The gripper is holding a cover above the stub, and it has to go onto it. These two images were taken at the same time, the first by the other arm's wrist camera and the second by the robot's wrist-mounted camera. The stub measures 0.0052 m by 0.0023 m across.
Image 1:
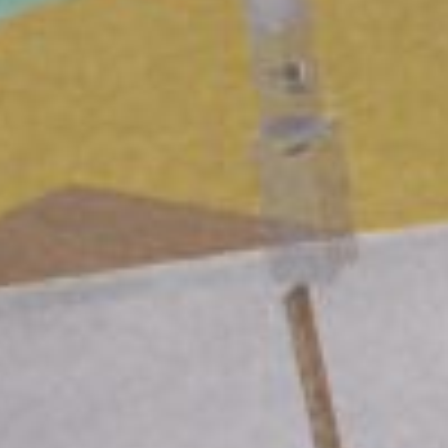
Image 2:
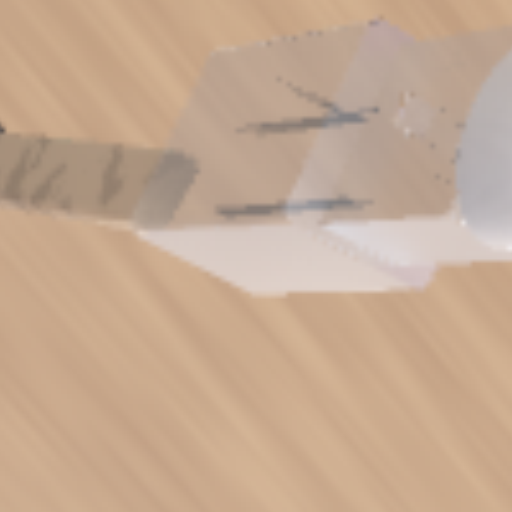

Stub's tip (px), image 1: (295, 291)
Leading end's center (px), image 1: (315, 272)
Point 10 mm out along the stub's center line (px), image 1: (282, 229)
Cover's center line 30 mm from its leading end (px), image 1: (285, 70)
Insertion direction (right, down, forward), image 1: [0.16, 0.82, 0.55]
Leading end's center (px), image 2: (235, 171)
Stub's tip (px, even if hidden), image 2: (166, 192)
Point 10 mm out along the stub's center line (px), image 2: (225, 200)
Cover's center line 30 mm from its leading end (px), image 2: (468, 146)
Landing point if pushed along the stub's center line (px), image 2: (224, 170)
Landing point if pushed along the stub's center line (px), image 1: (318, 284)
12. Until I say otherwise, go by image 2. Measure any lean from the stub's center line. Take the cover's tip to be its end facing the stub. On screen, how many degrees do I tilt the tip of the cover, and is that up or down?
5°, up
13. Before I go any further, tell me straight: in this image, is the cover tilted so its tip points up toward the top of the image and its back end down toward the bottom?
No
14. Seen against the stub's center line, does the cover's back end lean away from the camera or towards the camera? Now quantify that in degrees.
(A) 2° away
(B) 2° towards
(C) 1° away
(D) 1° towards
A
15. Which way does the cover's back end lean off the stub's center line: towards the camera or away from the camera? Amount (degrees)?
Away, 2°
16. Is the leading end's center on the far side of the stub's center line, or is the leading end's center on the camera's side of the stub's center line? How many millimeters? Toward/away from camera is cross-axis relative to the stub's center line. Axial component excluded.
Far side, 3.5 mm
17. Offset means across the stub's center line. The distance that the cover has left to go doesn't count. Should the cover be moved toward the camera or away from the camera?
toward the camera
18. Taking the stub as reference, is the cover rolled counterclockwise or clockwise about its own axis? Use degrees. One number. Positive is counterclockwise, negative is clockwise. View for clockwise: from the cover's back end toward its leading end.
+2
